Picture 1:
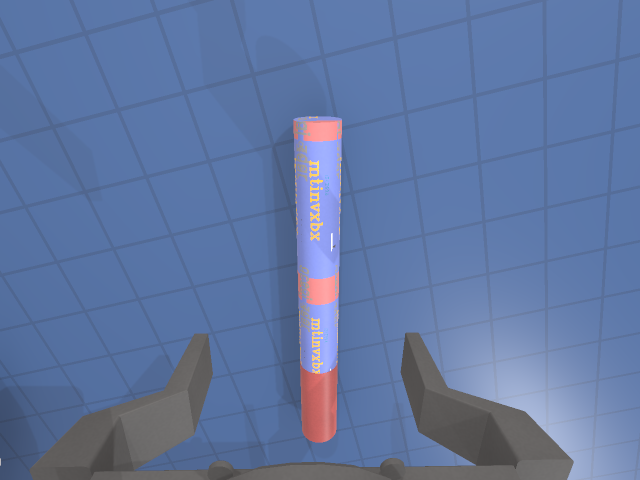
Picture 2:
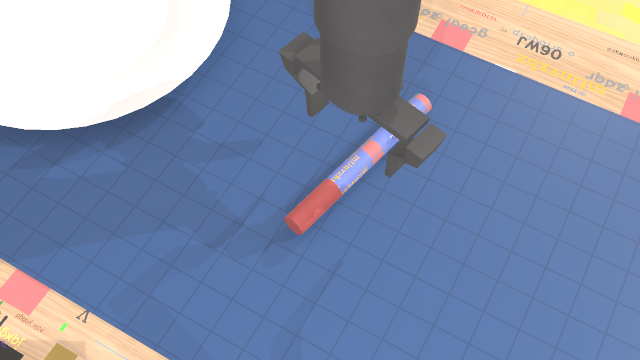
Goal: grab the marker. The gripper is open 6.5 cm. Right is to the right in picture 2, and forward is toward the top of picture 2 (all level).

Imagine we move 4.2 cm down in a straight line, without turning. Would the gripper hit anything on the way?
Yes.
